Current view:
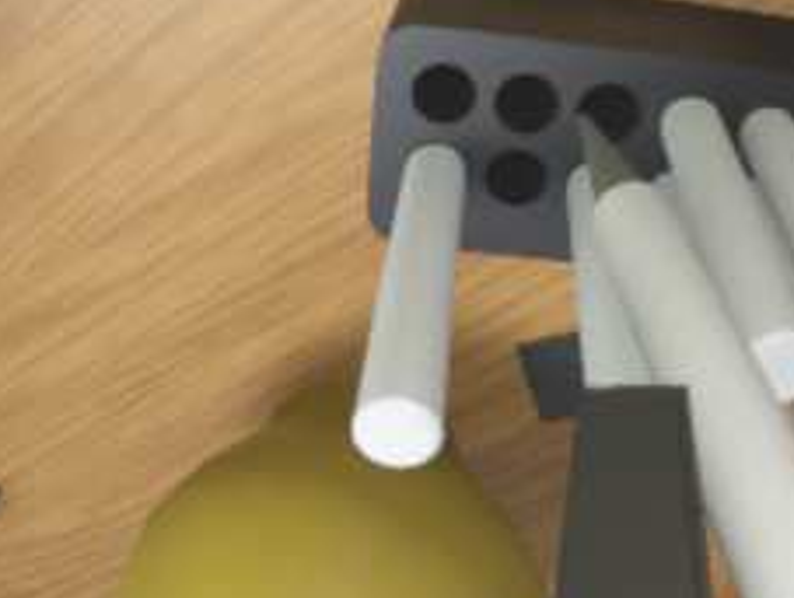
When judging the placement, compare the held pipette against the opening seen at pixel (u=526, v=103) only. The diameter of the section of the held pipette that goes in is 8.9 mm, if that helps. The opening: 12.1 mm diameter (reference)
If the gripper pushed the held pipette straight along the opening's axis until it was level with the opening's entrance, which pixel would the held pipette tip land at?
(579, 94)
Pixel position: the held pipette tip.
(583, 118)
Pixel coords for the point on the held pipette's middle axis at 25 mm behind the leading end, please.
(613, 181)
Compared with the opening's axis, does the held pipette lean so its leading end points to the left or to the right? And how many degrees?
7.0° left
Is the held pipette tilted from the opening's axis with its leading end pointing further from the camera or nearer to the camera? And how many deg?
1.0° further
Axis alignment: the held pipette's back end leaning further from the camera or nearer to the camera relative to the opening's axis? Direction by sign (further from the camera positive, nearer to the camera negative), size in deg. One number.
-1.0
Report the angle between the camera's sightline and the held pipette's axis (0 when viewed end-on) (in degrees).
24.2
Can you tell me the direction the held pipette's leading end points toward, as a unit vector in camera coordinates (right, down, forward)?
[-0.19, -0.43, 0.88]
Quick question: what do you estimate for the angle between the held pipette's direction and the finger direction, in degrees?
11.2
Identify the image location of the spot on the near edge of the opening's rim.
(523, 72)
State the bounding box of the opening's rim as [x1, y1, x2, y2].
[493, 72, 559, 133]
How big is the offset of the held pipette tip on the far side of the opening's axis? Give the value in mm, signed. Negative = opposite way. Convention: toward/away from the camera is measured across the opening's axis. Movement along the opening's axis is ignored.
-1
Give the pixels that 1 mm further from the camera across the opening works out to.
5.1
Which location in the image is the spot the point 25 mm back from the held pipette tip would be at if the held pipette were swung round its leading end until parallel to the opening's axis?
(593, 185)
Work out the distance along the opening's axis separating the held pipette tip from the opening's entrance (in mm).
11
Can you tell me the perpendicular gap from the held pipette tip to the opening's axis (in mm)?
10
